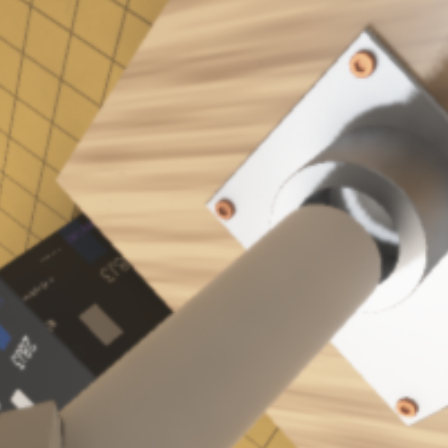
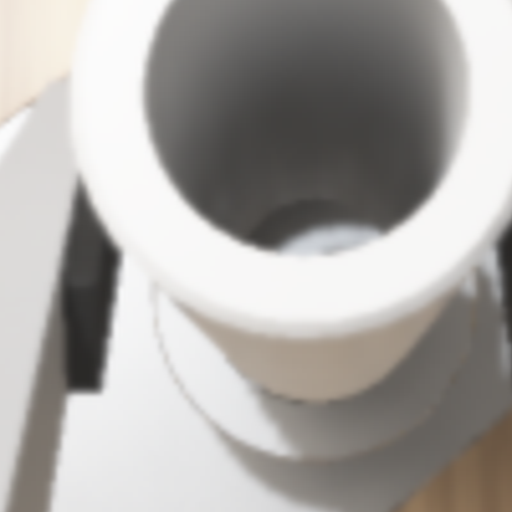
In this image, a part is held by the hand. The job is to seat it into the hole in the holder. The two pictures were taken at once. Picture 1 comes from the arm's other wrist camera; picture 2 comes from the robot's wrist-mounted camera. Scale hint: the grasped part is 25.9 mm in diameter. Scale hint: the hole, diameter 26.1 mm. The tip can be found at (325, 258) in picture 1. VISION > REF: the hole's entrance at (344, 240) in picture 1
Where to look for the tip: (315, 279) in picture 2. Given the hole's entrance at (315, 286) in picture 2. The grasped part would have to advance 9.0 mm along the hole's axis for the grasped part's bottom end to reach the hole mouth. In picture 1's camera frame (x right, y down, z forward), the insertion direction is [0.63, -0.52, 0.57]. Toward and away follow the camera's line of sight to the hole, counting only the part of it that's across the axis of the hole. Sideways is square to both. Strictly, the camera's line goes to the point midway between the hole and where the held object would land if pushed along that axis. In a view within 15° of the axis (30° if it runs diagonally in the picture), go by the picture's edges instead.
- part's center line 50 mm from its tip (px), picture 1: (201, 379)
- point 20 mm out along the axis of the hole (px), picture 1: (301, 281)
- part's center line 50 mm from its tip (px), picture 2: (313, 233)
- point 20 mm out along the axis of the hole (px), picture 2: (315, 271)
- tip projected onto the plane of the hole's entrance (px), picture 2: (315, 286)
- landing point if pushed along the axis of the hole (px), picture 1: (343, 240)
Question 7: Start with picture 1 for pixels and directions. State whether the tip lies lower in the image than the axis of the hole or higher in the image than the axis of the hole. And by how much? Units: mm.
0.0 mm
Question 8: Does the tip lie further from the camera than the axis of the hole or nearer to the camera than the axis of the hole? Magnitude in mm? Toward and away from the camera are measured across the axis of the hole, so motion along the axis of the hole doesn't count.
0.0 mm
